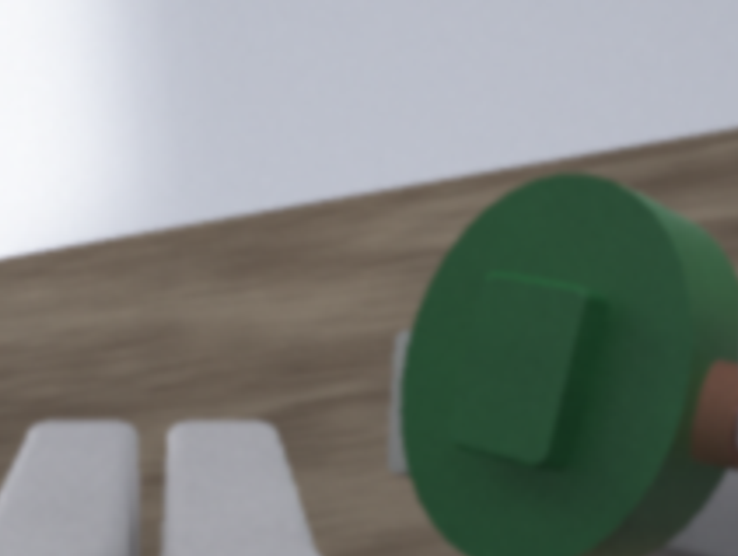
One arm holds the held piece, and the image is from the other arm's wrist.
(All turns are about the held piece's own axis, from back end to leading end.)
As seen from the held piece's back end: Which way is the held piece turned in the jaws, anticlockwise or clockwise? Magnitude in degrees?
anticlockwise, 15.6 degrees

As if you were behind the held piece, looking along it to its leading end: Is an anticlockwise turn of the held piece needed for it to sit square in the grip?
no

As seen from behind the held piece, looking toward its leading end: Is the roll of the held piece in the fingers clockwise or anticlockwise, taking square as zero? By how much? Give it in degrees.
anticlockwise, 15.6 degrees

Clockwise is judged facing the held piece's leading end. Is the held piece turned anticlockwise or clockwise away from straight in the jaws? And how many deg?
clockwise, 15.6 degrees
